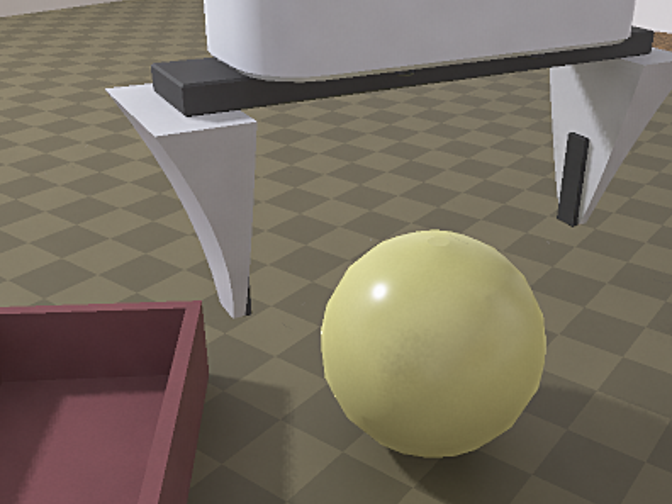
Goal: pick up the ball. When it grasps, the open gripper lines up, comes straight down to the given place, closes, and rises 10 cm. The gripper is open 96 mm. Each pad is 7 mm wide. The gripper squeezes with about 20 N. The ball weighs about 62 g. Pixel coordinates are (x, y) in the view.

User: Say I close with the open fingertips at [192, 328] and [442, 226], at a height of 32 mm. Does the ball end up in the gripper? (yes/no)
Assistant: no
